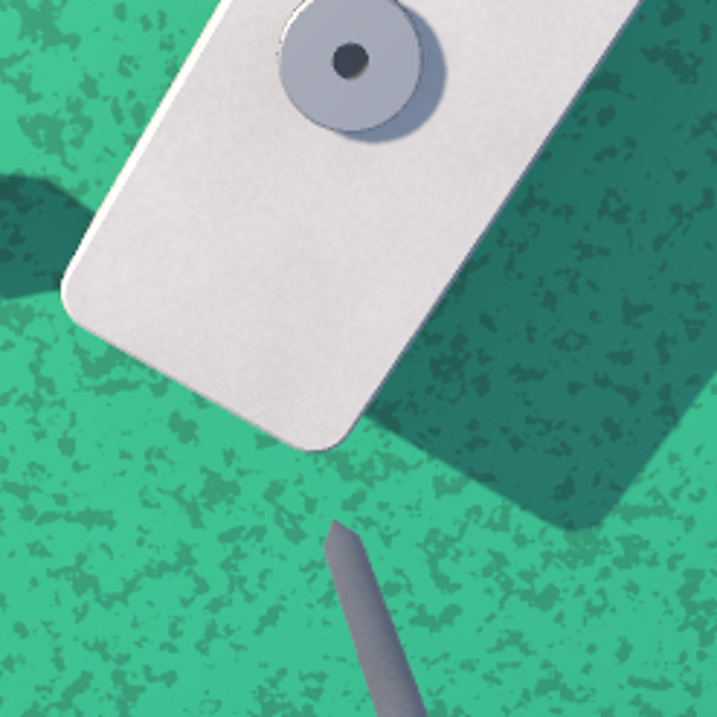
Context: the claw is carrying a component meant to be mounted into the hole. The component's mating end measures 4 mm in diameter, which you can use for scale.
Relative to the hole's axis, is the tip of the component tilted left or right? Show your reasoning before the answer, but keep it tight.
Tip at (334, 522)
30 mm back along its center line: (385, 668)
If it were straight, that would be at (335, 672)
The difference has a component of 50.2 px right
At about 11.57 px/mm, that's 50.2 / 11.57 = 4.3 mm
Its rear end leans asin(4.3 / 30) = 8° that way, so its tip points left
Final answer: Left

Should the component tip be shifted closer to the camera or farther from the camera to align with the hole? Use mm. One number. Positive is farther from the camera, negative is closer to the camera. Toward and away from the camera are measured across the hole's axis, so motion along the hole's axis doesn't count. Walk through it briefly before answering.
Tip at (334, 522), hole at (350, 61)
Gap along the axis ≈ 40.5 mm
Pushed straight in, it lands at (333, 385)
Its miss has a component of 322.7 px farther from the camera
Scale that way ≈ 7.96 px/mm
Offset = 322.7 / 7.96 = 40.5 mm
Final answer: -40.5

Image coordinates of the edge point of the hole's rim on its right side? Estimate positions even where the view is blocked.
(368, 60)

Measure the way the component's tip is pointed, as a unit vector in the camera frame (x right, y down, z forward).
[-0.16, -0.36, 0.92]

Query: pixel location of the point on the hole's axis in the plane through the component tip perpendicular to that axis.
(356, 132)

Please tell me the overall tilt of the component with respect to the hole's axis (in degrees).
8°
